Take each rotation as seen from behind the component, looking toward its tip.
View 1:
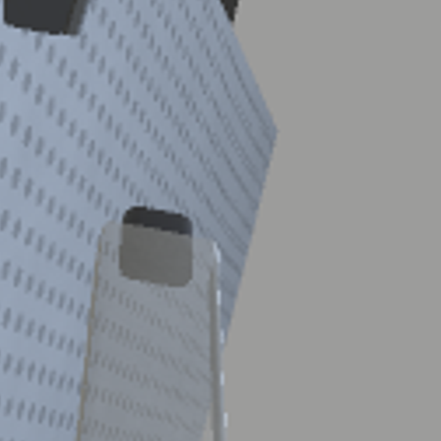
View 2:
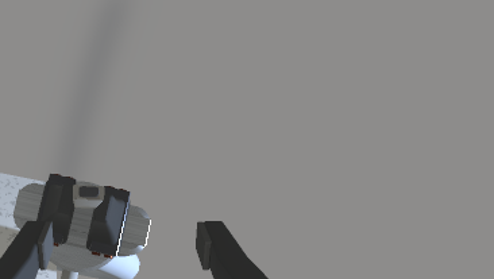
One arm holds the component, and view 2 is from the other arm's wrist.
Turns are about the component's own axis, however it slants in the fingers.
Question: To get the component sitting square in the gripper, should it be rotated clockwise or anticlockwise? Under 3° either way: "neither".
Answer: Anticlockwise
